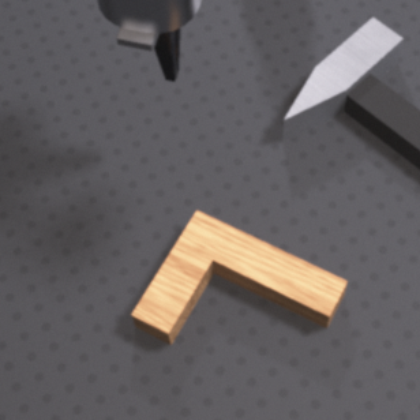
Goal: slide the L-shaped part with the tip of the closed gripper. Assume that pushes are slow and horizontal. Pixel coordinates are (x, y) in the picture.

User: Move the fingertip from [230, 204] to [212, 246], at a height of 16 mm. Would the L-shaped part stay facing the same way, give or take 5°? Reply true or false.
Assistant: false
